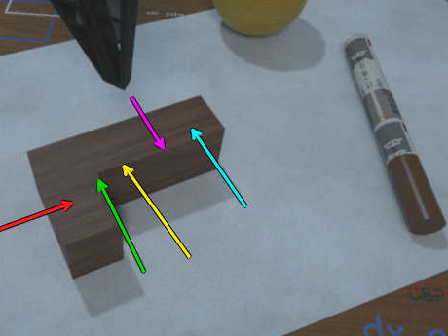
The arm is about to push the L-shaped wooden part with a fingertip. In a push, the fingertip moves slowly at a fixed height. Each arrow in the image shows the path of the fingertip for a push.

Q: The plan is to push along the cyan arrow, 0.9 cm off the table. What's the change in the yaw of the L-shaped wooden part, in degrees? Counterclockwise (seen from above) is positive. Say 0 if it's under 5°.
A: 25
